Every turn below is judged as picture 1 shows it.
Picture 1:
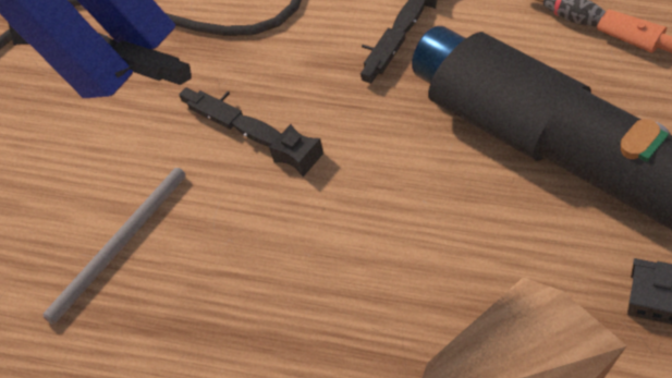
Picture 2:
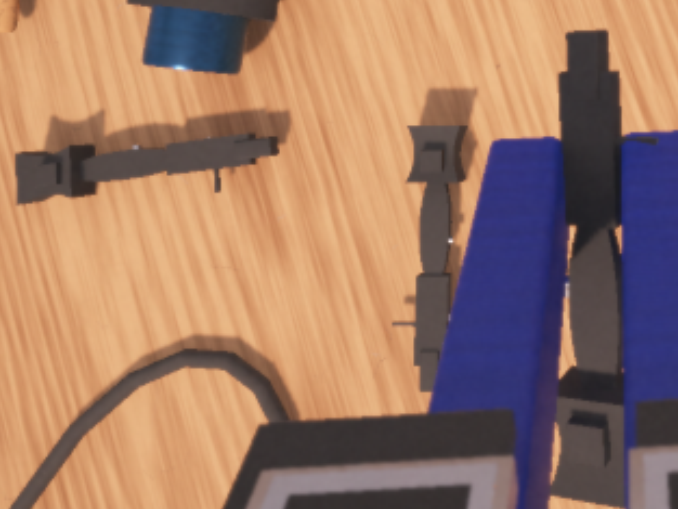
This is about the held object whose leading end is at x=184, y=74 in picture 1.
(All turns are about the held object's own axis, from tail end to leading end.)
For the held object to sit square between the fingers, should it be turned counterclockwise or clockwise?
Counterclockwise
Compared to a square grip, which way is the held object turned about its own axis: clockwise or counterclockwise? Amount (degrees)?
Clockwise, 20.9 degrees
